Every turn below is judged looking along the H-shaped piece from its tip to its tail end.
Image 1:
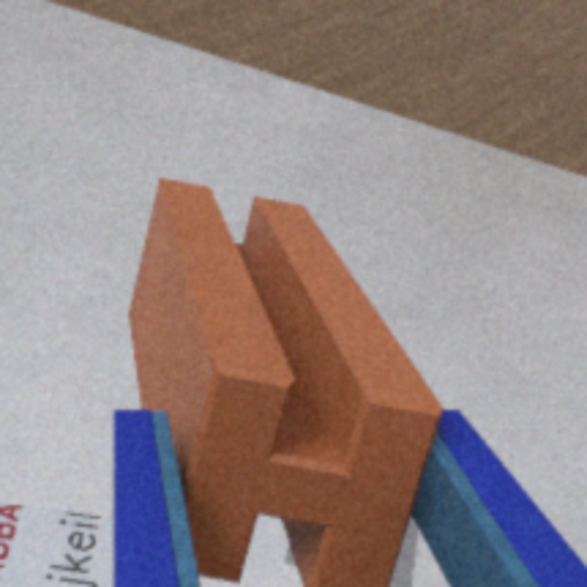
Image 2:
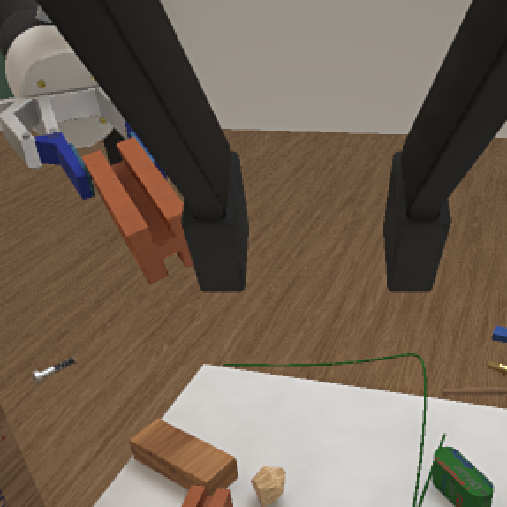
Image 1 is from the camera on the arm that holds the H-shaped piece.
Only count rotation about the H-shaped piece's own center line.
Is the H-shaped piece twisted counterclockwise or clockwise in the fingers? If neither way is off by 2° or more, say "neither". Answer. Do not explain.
counterclockwise
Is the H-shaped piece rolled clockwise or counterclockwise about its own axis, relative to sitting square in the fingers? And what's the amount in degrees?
counterclockwise, 11°
